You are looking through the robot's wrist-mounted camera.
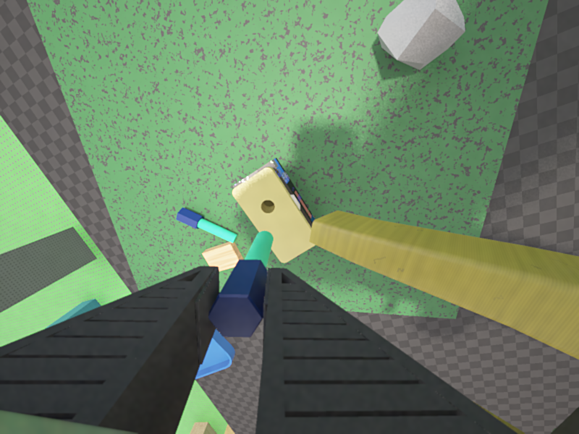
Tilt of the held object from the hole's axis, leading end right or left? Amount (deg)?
Right, 4°
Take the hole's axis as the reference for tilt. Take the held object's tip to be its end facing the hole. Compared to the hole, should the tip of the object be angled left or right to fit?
Left.
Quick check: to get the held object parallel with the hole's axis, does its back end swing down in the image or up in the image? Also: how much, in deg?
0°
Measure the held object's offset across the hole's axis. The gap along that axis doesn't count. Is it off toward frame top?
No
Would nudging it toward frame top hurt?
No
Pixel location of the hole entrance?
[267, 206]
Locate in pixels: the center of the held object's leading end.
[264, 238]
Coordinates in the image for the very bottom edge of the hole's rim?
[268, 213]
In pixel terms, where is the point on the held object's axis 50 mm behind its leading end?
[242, 298]
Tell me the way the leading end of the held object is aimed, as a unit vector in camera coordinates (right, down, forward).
[0.02, -0.25, 0.97]
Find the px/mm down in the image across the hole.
1.4
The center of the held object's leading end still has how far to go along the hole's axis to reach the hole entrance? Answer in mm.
Unclear when looking along the axis: roughly 29 to 45 mm. A look from the side would help.
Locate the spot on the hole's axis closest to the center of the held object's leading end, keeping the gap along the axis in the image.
[263, 223]
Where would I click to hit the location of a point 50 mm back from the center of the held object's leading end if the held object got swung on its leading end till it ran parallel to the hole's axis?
[253, 298]
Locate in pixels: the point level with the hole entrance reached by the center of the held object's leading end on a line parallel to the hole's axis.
[268, 218]
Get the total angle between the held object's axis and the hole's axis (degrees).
4°
